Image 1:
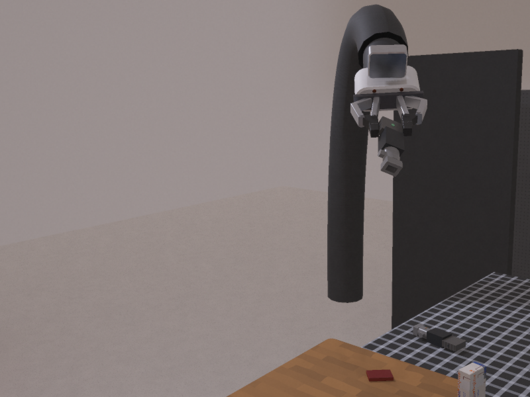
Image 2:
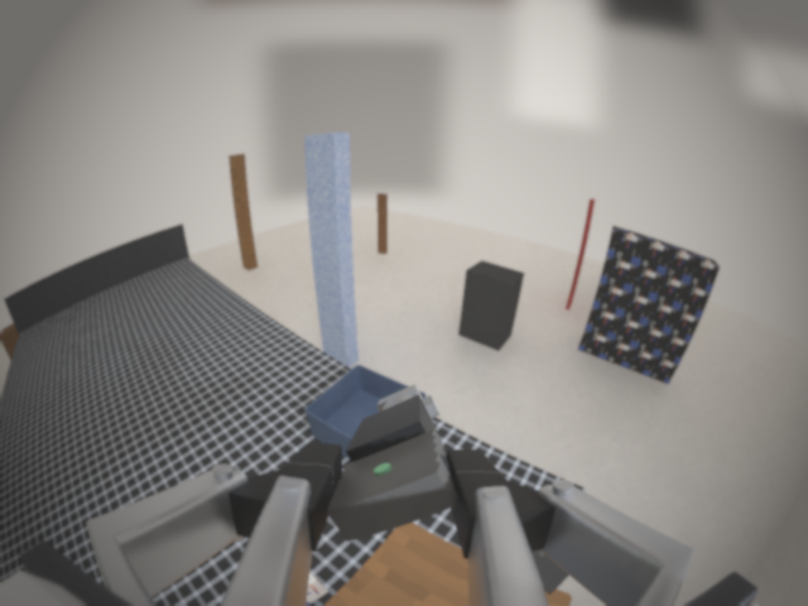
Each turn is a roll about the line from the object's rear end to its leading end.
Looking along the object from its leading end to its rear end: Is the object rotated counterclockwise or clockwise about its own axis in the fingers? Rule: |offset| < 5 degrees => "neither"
Clockwise

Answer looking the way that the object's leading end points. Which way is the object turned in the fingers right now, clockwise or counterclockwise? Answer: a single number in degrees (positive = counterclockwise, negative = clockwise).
28

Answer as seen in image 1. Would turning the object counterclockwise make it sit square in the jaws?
Yes

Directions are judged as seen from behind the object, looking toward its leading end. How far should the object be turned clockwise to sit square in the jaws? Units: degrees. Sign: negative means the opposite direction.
28
